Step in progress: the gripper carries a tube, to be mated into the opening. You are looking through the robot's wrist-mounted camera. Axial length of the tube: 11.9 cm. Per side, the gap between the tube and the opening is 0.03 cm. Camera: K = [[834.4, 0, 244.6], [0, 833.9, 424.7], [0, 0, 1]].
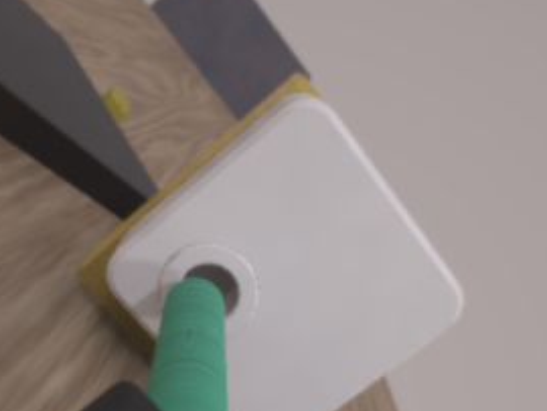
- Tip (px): (194, 307)
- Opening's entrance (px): (208, 294)
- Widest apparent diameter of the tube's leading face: 60 px
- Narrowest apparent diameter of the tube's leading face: 57 px
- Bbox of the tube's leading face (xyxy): [164, 277, 224, 335]
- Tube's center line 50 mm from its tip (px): (187, 388)
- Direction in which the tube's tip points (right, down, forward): [-0.03, -0.41, 0.91]
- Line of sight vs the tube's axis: 16°
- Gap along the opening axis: 8.7 mm
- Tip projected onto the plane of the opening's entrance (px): (196, 296)

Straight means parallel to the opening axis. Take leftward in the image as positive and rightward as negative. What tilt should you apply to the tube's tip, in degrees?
-2°

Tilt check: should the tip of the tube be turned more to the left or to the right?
right

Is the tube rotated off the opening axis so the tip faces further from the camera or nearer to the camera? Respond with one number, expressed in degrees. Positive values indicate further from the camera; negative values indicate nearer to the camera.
0

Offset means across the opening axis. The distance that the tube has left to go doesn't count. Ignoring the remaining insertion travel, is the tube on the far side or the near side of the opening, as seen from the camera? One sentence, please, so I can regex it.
It is on the far side.

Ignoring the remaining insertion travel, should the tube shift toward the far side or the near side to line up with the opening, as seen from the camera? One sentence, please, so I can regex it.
It should shift toward the near side.
